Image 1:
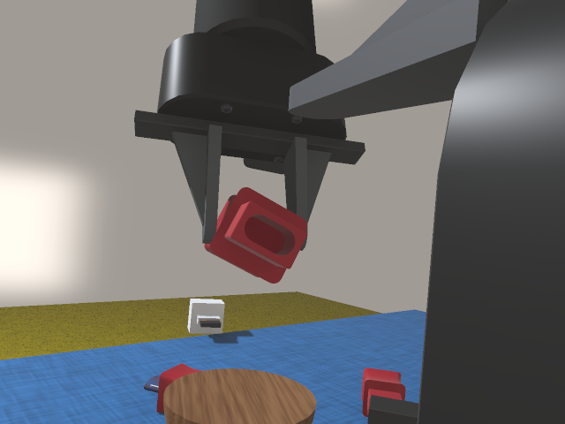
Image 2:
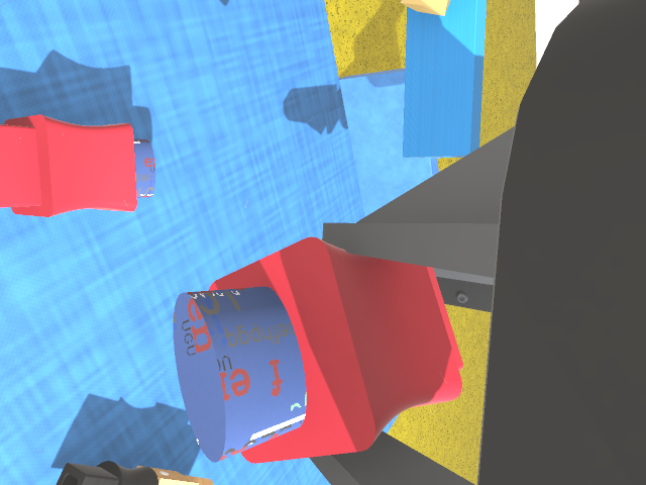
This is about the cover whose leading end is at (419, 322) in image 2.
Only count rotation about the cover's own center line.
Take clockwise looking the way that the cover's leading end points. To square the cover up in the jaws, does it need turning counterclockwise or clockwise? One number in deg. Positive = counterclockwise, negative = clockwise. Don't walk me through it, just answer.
-23.8
